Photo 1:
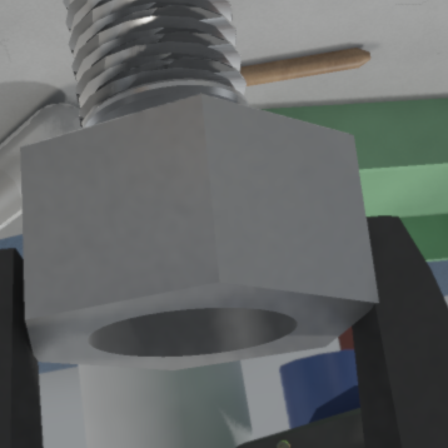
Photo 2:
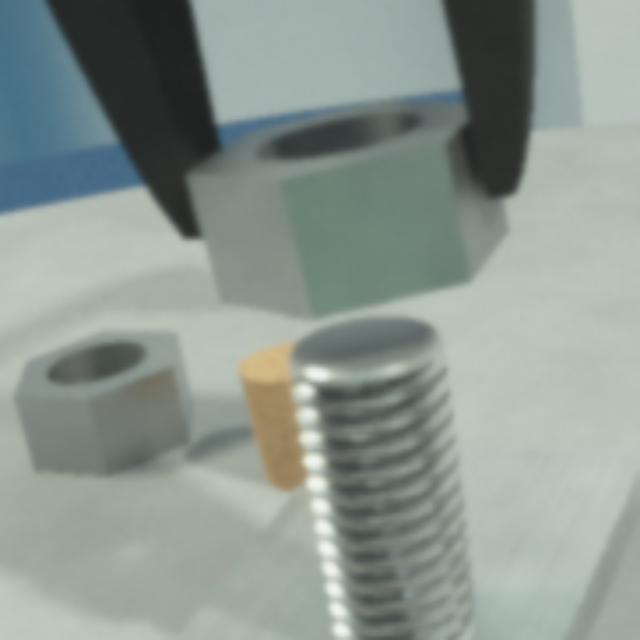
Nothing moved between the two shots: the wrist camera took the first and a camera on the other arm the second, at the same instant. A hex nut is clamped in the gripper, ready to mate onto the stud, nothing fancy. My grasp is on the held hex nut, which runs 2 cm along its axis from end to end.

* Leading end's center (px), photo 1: x=178, y=177
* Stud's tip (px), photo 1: x=166, y=131
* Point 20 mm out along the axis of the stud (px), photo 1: x=188, y=270
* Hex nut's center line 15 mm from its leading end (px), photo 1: x=188, y=291
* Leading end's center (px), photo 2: x=366, y=266
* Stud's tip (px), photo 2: x=364, y=343
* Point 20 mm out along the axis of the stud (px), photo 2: x=344, y=214
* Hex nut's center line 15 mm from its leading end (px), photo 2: x=345, y=170
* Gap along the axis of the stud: 9.7 mm
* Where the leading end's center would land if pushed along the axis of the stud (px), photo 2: x=375, y=326
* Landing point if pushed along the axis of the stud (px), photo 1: x=167, y=108
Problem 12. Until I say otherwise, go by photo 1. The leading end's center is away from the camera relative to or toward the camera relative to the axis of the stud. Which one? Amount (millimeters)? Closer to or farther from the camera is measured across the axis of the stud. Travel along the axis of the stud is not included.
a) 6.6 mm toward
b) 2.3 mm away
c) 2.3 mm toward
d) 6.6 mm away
a
